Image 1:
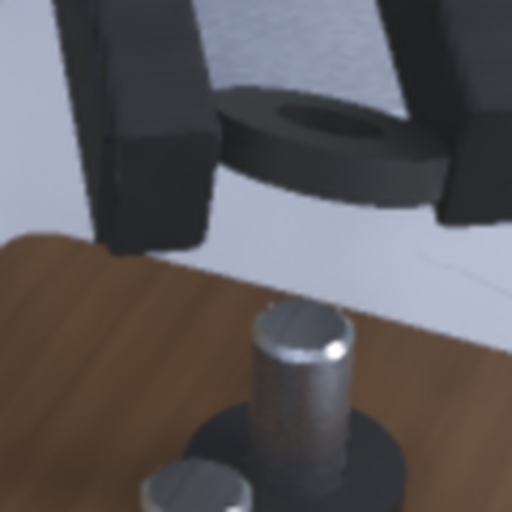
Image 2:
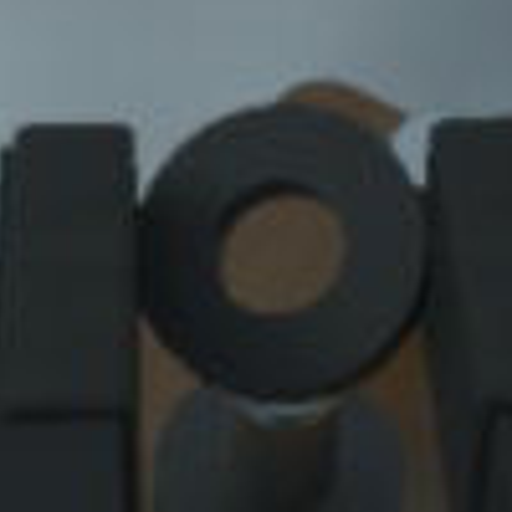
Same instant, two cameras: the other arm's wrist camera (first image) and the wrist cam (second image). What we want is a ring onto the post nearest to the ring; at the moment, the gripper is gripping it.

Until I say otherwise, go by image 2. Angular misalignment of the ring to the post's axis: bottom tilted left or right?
Right
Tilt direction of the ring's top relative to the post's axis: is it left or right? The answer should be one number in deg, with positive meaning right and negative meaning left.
-12
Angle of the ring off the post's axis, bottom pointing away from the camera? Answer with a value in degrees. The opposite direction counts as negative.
18
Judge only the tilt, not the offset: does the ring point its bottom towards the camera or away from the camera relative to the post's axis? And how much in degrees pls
Away, 18 deg
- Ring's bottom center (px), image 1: (319, 169)
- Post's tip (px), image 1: (303, 324)
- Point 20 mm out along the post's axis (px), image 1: (314, 154)
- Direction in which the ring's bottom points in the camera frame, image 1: [-0.21, 0.86, 0.47]
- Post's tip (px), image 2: (286, 370)
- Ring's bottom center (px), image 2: (287, 261)
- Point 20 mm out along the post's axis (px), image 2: (297, 244)
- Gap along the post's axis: 18.0 mm
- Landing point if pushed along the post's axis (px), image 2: (278, 374)
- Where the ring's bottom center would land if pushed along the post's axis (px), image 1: (310, 321)
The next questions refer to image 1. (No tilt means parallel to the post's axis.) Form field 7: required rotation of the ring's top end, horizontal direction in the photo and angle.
Left, 9°
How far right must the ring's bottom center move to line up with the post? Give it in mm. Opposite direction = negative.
-0.6
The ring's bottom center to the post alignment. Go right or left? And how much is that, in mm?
Left, 0.6 mm
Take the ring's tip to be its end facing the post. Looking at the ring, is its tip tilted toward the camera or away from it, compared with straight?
toward
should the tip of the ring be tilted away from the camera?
yes
